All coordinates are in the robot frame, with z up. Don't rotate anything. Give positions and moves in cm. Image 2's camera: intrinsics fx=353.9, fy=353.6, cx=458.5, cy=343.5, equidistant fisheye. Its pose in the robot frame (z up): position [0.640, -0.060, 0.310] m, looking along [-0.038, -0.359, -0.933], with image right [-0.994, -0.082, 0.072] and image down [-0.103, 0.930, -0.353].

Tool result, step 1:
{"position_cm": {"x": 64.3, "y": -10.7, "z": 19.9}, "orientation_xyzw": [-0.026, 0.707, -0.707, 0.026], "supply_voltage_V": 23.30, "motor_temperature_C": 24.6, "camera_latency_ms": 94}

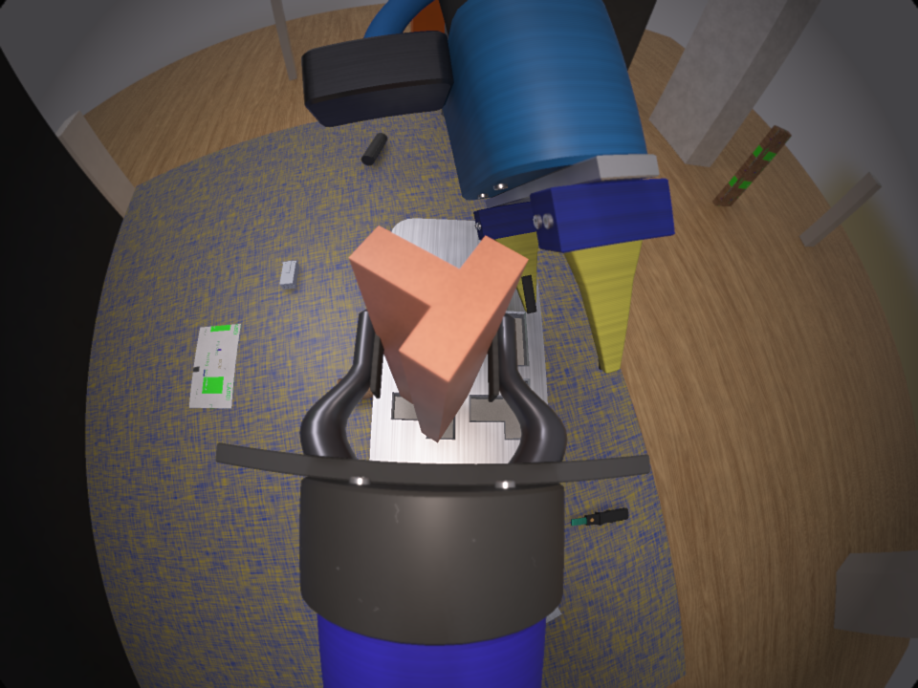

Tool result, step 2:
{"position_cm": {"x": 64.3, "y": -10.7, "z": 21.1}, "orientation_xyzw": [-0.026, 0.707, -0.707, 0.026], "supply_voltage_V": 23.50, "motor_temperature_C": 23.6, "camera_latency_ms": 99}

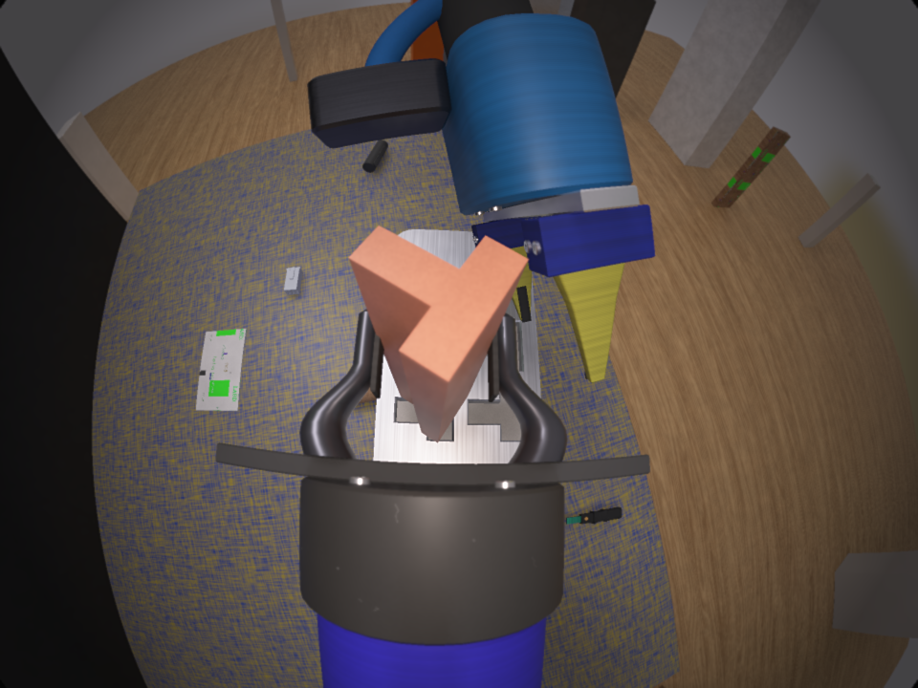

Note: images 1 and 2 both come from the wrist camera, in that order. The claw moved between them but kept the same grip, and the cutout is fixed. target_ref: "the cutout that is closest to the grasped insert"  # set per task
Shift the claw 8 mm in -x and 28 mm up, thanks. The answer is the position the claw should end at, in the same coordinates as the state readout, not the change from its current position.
{"x": 63.5, "y": -10.7, "z": 23.9}
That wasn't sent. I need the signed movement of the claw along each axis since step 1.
{"x": 0.0, "y": 0.0, "z": 1.2}
